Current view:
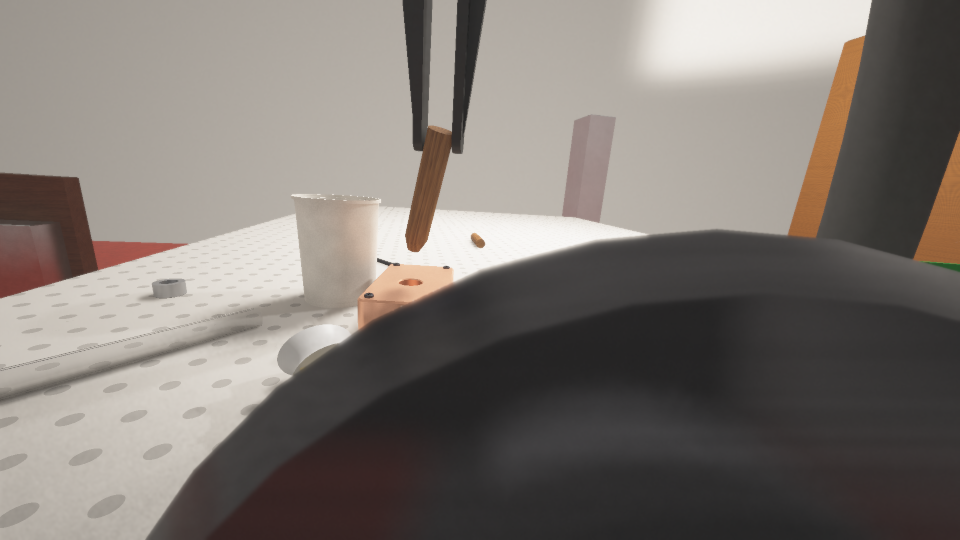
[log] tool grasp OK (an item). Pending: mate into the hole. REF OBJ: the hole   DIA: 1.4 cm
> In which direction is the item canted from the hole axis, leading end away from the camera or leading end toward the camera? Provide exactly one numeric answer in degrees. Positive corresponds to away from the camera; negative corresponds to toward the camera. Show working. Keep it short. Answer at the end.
If it were straight, the item would be seen about 79° from end-on
It's seen about 60° from end-on
Its top leans 79 - 60 = 19° toward the camera, so its leading end points away from the camera
Answer: 19

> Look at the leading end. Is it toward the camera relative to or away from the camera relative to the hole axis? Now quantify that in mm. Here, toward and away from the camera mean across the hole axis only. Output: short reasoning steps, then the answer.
Leading end at (413, 249), hole at (410, 282)
Gap along the axis ≈ 20.5 mm
Pushed straight in, it lands at (412, 282)
Its miss has a component of 0.6 px toward the camera
Scale that way ≈ 0.48 px/mm
Offset = 0.6 / 0.48 = 1.2 mm
Answer: 1.2 mm toward

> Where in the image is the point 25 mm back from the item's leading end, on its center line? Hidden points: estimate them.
(422, 210)

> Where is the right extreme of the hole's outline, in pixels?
(422, 282)

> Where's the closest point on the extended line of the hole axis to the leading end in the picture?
(411, 248)

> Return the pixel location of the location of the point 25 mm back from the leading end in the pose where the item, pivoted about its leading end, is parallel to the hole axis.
(414, 205)
